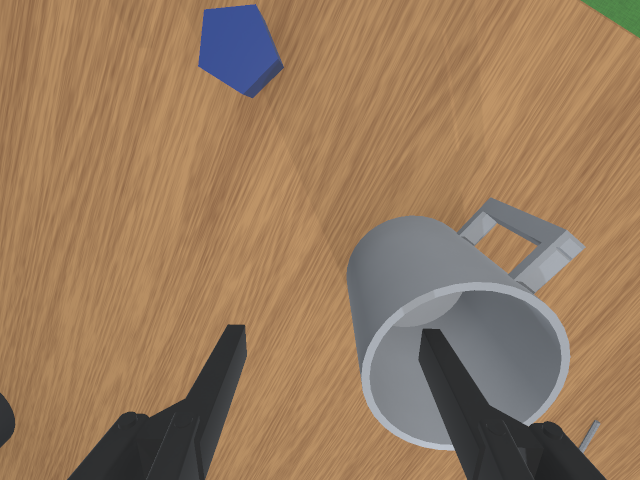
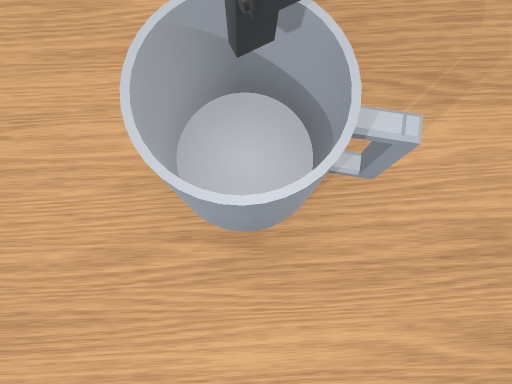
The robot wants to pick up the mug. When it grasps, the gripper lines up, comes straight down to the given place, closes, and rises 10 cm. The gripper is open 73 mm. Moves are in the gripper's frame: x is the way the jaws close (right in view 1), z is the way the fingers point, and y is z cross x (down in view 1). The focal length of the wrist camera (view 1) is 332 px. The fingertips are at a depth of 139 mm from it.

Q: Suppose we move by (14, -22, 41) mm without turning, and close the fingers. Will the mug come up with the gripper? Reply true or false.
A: false
